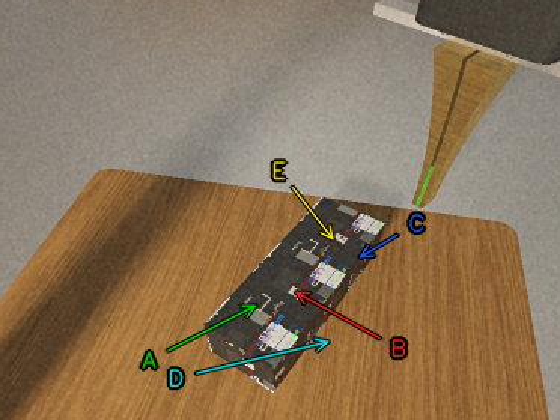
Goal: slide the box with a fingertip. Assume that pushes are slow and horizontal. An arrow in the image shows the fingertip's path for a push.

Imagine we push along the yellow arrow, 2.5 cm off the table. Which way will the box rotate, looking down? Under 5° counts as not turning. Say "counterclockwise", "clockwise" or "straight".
clockwise

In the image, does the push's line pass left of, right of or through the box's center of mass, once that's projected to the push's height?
Right of it

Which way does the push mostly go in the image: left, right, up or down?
down
